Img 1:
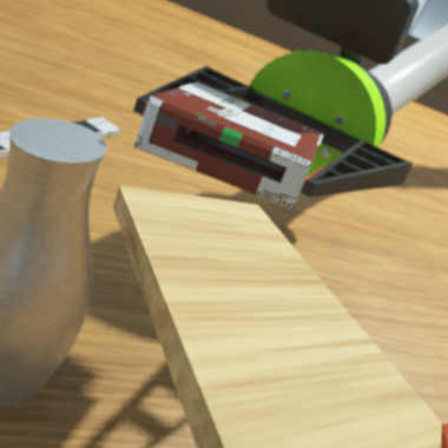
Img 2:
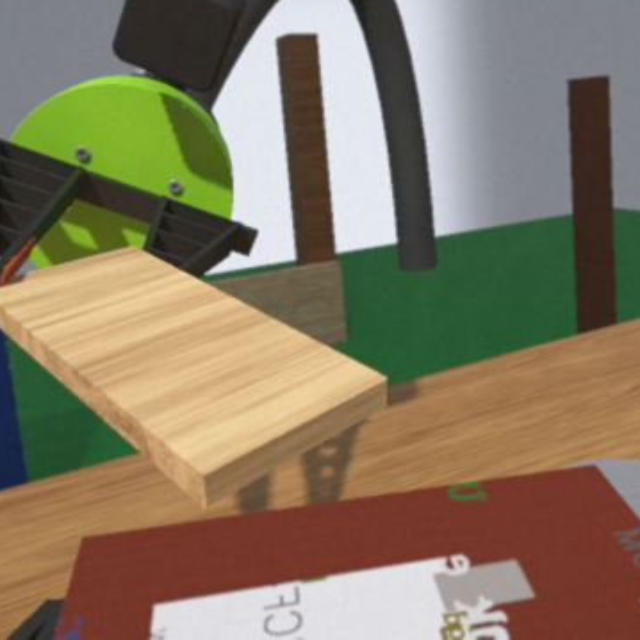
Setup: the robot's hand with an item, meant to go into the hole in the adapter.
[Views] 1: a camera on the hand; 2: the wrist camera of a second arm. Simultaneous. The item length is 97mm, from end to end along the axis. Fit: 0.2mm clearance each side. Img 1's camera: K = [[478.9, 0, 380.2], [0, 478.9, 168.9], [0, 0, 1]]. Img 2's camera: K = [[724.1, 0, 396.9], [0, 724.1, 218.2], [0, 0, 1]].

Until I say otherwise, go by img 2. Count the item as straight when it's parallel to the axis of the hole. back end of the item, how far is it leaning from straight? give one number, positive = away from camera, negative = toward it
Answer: -8°
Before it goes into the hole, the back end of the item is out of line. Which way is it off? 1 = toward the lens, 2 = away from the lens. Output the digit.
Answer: 1
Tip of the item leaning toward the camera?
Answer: No
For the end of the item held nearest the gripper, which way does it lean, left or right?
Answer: left
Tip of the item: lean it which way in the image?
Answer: Left
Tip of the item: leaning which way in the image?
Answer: Right
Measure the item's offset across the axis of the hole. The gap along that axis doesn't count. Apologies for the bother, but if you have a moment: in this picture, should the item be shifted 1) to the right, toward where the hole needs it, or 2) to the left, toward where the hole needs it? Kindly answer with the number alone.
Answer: 1
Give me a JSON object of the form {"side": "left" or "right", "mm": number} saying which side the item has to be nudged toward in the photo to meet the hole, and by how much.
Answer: {"side": "right", "mm": 1.2}
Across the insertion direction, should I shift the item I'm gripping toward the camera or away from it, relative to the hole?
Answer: I should shift it toward the camera.
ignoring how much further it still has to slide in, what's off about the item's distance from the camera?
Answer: it's too far
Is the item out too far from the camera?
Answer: Yes
